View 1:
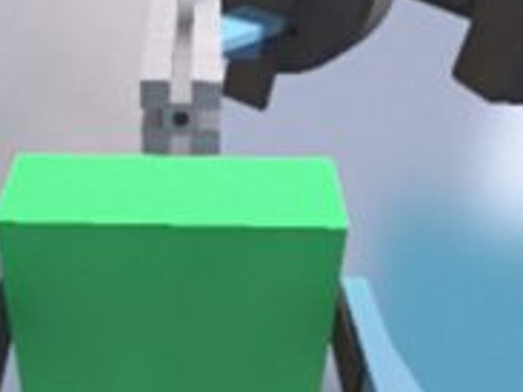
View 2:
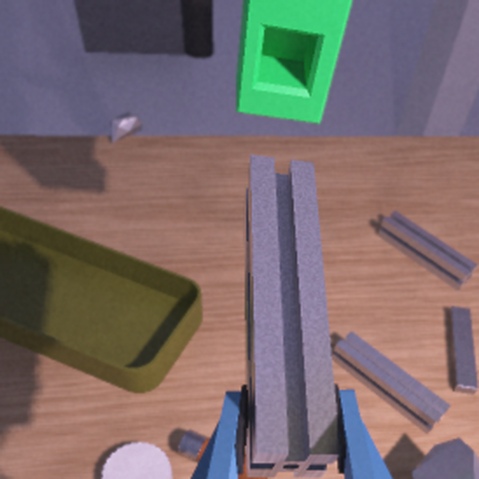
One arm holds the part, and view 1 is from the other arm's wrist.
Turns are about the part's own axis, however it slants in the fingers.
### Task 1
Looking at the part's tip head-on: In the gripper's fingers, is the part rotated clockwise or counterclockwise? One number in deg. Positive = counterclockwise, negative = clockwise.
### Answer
+11

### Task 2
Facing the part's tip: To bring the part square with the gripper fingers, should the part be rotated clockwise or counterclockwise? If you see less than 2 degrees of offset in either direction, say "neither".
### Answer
Clockwise

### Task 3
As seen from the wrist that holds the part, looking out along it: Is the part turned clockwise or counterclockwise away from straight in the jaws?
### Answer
Clockwise

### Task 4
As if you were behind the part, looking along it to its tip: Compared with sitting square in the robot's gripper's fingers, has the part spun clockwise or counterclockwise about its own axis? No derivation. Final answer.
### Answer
Clockwise
